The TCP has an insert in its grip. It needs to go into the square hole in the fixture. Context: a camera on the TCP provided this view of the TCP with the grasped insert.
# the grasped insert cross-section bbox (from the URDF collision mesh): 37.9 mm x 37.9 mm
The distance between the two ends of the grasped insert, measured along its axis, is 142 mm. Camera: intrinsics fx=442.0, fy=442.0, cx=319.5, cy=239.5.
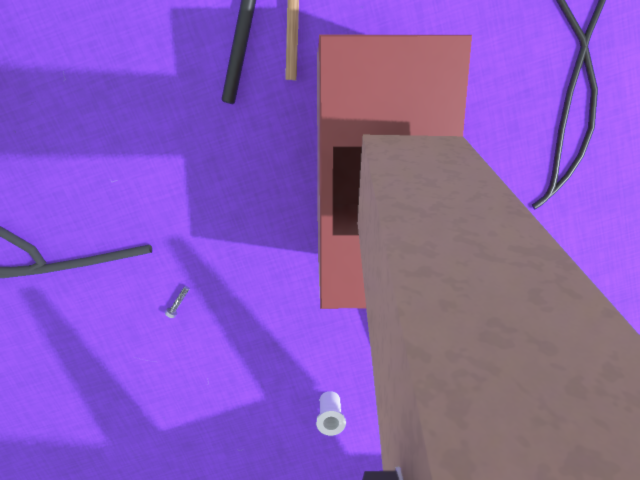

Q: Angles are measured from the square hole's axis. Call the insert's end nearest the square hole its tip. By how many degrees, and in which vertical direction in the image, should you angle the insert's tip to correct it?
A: 12° down

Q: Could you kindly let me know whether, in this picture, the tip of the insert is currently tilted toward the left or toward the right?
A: The tip is tilted toward the right.

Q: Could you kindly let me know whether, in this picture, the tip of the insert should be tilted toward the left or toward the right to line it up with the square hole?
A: The tip should be tilted toward the left.

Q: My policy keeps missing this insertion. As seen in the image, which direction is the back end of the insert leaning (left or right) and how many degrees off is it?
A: Left, 3 degrees

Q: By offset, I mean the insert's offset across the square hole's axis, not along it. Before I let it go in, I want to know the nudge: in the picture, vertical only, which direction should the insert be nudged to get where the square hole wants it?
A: Down

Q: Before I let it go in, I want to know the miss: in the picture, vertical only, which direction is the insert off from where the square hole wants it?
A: Up

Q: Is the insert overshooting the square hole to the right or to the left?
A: right

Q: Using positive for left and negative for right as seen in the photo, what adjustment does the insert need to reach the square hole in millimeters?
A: +9.9 mm

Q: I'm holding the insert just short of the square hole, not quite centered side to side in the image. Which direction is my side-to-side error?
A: Rightward.
